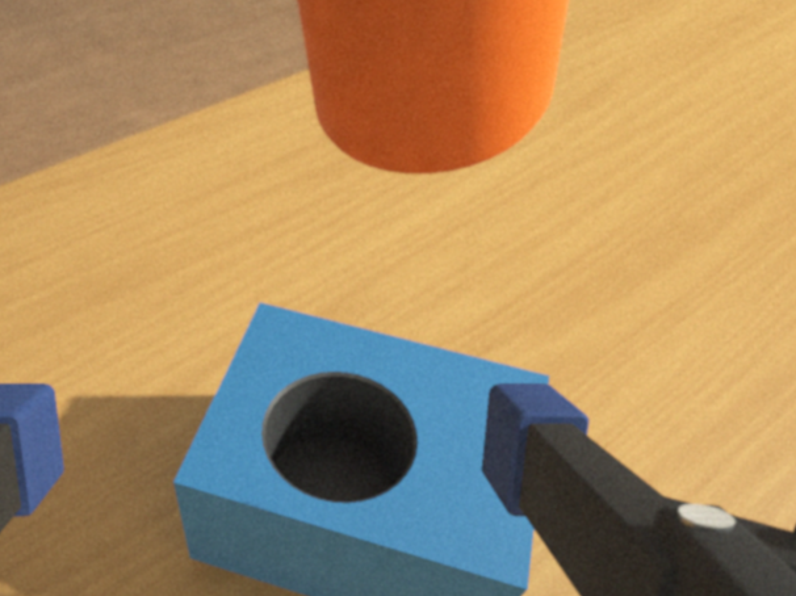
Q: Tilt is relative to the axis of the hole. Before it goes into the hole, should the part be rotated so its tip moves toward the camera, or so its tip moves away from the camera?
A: It should be rotated so its tip moves toward the camera.
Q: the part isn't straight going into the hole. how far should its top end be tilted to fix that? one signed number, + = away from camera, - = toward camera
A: +7°
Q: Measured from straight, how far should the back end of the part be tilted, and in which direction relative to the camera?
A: 7°, away from the camera
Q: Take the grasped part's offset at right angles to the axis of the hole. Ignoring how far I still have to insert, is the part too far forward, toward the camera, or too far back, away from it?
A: It's too far back.
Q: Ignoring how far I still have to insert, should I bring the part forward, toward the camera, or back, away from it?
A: I should bring it forward.
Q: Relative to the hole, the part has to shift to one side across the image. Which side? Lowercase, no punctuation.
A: left
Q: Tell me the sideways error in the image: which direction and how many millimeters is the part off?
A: Right, 4.2 mm
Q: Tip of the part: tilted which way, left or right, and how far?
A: 11° to the right
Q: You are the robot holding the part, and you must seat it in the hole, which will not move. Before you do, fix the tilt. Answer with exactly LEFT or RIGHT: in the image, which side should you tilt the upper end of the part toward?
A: RIGHT
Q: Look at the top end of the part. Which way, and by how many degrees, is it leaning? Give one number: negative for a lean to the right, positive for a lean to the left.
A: +11°
